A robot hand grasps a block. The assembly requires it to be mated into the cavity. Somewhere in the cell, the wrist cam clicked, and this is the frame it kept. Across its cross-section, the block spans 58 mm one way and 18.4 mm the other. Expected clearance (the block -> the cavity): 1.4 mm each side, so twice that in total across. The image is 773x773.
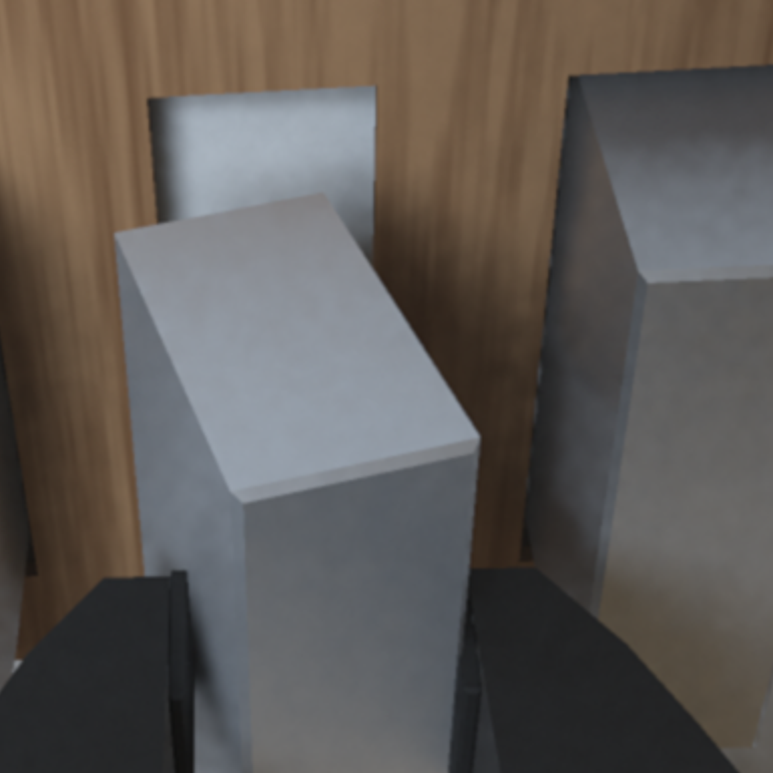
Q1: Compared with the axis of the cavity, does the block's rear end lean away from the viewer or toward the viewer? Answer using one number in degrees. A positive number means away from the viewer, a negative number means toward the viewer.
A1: 0
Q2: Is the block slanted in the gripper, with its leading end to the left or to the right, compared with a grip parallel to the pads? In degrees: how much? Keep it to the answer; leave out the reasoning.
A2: left, 16°
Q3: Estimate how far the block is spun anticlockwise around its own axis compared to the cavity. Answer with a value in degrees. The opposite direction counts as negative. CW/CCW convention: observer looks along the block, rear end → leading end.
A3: 0
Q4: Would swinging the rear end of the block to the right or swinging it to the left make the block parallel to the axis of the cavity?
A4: left
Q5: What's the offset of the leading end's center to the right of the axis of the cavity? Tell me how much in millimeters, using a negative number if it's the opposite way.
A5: -4.3
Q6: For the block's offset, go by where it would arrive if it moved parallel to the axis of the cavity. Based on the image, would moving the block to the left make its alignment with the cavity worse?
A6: Yes
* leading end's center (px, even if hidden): [228, 468]
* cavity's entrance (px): [269, 357]
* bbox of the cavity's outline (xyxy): [146, 85, 377, 572]
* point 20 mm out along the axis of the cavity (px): [273, 485]
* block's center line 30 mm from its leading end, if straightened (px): [229, 702]
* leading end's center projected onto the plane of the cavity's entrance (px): [227, 358]
